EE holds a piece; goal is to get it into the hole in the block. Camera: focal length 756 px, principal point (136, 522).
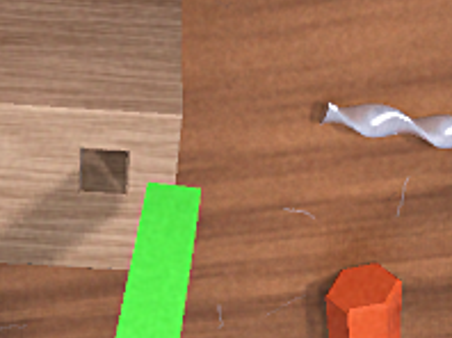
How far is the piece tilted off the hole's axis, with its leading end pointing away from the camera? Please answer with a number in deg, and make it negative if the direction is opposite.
-1
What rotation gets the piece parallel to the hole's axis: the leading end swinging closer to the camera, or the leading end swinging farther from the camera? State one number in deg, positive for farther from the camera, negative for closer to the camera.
1
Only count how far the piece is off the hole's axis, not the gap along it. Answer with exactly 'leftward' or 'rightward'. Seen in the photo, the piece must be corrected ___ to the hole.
leftward
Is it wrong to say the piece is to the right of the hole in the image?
No
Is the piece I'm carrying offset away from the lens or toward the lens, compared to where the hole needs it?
It's offset toward the lens.
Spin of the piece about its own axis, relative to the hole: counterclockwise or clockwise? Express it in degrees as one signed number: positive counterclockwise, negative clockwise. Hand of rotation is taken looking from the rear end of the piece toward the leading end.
0
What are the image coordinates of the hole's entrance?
(103, 173)
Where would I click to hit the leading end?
(172, 208)
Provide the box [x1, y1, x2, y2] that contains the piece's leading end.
[145, 181, 201, 233]
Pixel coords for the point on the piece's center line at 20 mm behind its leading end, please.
(159, 282)
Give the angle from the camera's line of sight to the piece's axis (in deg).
37
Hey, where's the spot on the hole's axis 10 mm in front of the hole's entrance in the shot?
(101, 202)
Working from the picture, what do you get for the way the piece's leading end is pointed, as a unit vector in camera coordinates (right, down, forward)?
[0.14, -0.85, 0.51]
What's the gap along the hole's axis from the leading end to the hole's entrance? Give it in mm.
27.5 mm
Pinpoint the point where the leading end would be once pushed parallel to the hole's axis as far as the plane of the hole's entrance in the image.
(172, 122)
